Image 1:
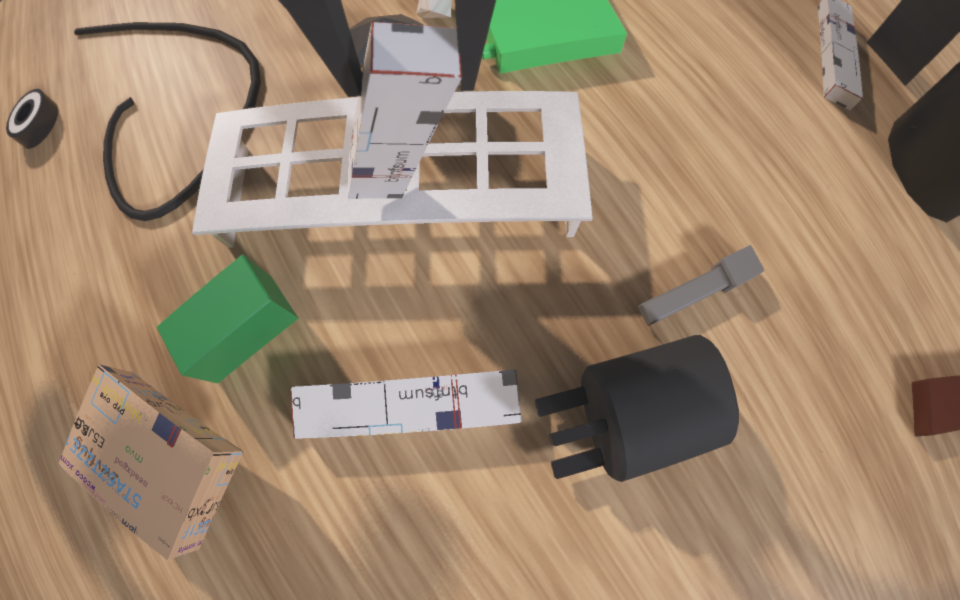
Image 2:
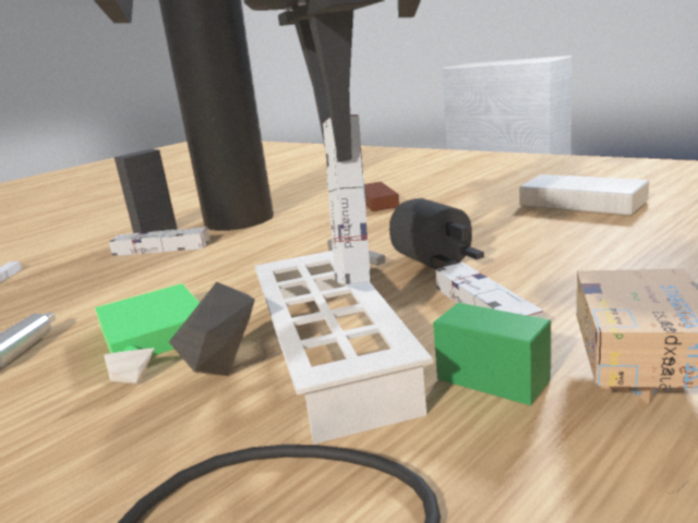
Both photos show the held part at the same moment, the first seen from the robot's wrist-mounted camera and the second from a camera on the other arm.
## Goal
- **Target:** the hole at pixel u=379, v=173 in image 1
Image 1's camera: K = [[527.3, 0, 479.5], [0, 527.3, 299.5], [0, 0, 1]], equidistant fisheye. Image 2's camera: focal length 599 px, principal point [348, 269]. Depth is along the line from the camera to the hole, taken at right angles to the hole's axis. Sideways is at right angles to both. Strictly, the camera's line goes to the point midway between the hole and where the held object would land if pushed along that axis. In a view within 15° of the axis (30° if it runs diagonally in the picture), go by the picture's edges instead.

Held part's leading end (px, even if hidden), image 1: [374, 181]
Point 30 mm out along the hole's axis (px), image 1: [361, 127]
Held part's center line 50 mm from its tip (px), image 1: [395, 112]
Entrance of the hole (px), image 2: [340, 298]
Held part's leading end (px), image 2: [352, 282]
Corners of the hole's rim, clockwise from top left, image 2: [321, 294], [350, 288], [361, 303], [330, 310]
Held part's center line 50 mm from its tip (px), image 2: [345, 179]
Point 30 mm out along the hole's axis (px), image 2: [333, 240]
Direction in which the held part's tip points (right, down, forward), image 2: [0.07, 1.00, 0.05]
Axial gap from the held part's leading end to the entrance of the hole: 7.2 mm
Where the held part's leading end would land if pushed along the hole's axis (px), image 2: [354, 295]
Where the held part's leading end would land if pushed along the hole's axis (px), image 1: [378, 190]
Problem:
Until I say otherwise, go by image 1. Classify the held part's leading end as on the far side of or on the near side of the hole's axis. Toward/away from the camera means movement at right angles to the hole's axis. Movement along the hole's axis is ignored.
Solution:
Near side
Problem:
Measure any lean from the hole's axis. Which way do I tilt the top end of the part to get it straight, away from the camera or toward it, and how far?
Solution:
Away from the camera, 12.8 degrees
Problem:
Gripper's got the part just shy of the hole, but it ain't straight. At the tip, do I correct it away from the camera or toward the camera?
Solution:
Toward
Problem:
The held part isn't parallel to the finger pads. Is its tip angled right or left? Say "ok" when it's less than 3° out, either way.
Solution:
Left
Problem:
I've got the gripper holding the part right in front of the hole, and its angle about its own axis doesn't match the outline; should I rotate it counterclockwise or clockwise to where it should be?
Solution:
Rotate it 4.2° clockwise.
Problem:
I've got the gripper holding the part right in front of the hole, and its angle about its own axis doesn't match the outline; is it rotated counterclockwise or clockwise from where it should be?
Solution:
It's rotated 4.2° counterclockwise from where it should be.
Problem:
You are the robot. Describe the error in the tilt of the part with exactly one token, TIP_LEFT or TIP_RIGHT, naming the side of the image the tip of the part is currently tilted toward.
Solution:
TIP_LEFT
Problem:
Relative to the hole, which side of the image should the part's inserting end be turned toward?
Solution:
Right
